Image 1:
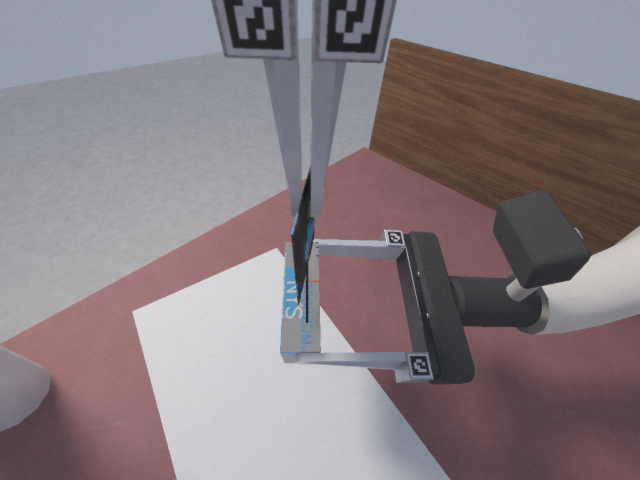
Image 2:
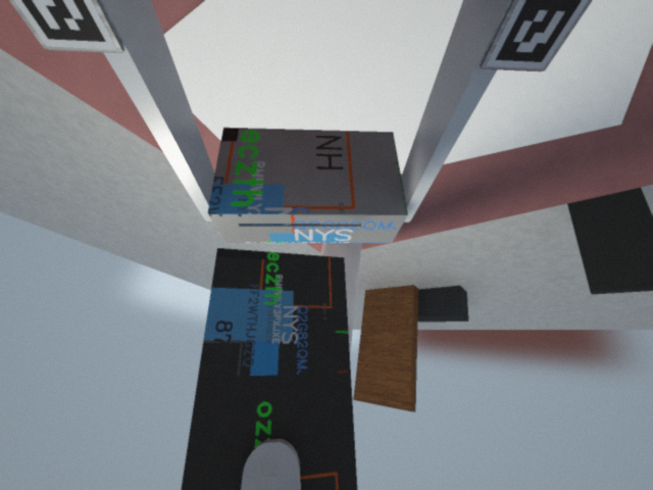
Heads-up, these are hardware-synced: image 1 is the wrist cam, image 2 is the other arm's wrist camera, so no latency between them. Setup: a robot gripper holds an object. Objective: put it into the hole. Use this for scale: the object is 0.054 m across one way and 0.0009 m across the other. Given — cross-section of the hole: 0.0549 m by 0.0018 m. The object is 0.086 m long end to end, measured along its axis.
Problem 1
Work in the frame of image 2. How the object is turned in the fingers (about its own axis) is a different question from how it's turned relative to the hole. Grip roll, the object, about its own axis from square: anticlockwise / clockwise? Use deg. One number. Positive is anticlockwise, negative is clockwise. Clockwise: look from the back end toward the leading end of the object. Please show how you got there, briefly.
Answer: Across its leading end, its midline runs from (221, 248) to (341, 257)
Square in the fingers, that would run from (223, 253) to (343, 252)
So it's rolled about 12° clockwise
Answer: -12
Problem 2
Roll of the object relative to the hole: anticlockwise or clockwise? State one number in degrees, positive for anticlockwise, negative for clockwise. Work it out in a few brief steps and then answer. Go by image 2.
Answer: Across its leading end, its midline runs from (221, 248) to (341, 257)
Matched to the hole, that would run from (223, 253) to (343, 252)
So it's rolled about 11° clockwise
Answer: -11
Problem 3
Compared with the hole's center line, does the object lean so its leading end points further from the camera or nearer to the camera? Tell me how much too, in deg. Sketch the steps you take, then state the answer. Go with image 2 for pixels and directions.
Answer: If it were straight, the object would be seen about 65° from end-on
It's seen about 66° from end-on
Its back end leans 66 - 65 = 1° further from the camera, so its leading end points nearer to the camera
Answer: Nearer, 1 degree
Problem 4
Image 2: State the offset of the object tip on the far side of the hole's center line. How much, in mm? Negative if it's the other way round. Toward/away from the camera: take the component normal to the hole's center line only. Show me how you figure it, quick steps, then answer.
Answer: Image 2: leading end at (284, 253), hole at (301, 225)
Image 1: leading end at (306, 269), hole at (307, 285)
Let g be the gap along the axis, d the offset away from image 2's camera, and s the offset to the right in image 2
s ≈ -7.2 mm
In image 2 it looks 12.1 mm out along the axis: 0.86 g + 0.51 d + 0.02 s = 12.1
In image 1 it looks -1.0 mm across the axis (right is positive): -1.0 d - 0.04 s = -1.0
Solving: g = 13.5 mm, d = 1.3 mm
Answer: 1.3
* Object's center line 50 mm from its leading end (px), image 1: (306, 229)
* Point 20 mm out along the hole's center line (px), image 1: (307, 274)
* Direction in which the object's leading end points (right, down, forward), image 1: [-0.05, 0.51, 0.86]
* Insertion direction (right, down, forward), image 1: [-0.06, 0.51, 0.86]
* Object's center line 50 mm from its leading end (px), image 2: (279, 381)
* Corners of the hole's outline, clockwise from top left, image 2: (240, 223), (360, 224), (360, 226), (241, 225)
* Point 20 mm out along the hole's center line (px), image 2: (300, 266)
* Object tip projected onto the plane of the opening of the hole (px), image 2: (285, 226)
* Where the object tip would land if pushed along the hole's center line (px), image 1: (306, 276)
